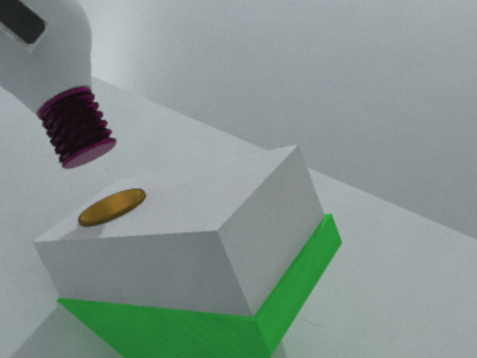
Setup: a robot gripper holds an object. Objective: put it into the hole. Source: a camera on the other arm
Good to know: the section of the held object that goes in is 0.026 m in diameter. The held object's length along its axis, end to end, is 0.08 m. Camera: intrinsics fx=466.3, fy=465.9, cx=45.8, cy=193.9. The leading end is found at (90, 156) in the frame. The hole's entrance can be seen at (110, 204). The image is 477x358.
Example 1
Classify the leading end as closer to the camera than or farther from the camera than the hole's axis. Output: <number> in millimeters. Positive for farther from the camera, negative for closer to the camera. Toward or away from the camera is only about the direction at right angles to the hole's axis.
0.3

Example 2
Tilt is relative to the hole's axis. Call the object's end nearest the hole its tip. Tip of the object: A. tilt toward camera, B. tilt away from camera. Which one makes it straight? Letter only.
B

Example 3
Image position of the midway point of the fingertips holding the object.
(46, 60)

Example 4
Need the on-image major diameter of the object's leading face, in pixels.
57 px

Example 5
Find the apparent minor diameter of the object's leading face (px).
11 px

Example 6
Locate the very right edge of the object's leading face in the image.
(115, 143)

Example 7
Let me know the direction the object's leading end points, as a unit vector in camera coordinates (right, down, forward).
[0.41, 0.90, -0.16]

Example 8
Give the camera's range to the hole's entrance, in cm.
20.0 cm

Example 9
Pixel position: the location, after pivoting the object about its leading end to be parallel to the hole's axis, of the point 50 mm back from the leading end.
(37, 43)

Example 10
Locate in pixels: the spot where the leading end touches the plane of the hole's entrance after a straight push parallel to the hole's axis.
(112, 203)
